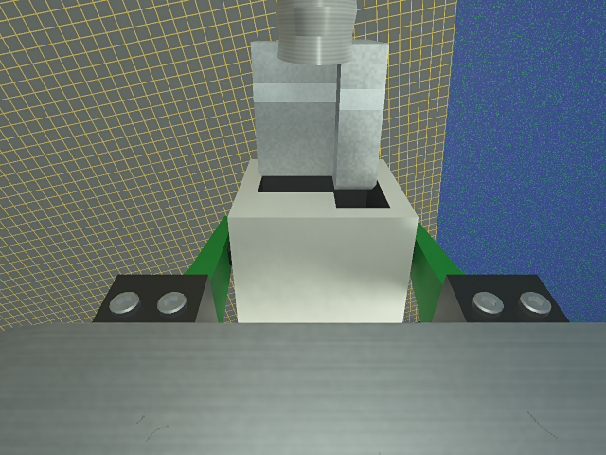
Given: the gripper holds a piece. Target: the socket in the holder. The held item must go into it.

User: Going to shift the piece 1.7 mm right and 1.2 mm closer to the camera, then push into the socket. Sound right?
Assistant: Yes. It's already straight, so go ahead.
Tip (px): (313, 169)
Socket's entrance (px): (319, 183)
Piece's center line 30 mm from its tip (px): (314, 51)
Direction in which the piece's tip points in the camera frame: [0.00, 0.89, 0.46]
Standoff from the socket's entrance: 3.4 mm
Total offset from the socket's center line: 2.1 mm
